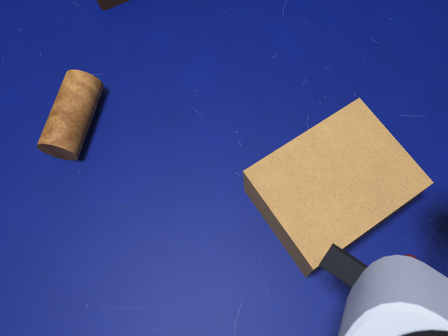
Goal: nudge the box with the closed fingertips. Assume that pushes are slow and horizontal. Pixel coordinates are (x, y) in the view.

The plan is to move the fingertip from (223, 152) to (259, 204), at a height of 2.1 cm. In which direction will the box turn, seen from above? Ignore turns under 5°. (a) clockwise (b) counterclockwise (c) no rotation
b
